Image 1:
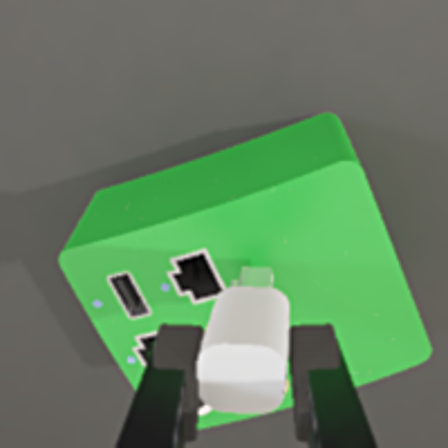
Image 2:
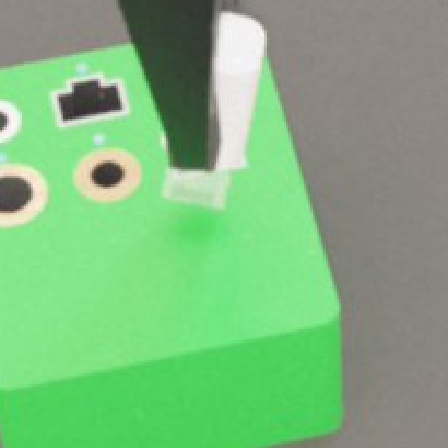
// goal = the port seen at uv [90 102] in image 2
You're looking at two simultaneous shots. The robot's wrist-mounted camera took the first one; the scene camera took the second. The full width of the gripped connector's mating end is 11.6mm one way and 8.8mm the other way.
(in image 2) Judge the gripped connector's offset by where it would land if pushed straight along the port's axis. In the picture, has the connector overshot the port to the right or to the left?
It has overshot to the right.
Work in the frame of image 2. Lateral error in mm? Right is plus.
18 mm
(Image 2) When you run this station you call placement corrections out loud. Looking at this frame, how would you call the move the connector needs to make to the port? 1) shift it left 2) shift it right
1
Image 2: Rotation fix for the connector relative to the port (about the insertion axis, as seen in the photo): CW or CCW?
CCW
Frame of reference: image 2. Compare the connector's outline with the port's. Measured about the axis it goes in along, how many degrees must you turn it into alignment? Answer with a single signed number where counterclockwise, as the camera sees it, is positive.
+22 degrees
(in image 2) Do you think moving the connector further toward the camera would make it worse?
Yes
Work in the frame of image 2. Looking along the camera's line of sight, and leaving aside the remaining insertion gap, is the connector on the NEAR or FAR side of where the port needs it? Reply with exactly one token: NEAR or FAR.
NEAR
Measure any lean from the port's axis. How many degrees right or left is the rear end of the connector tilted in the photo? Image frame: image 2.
11° right.
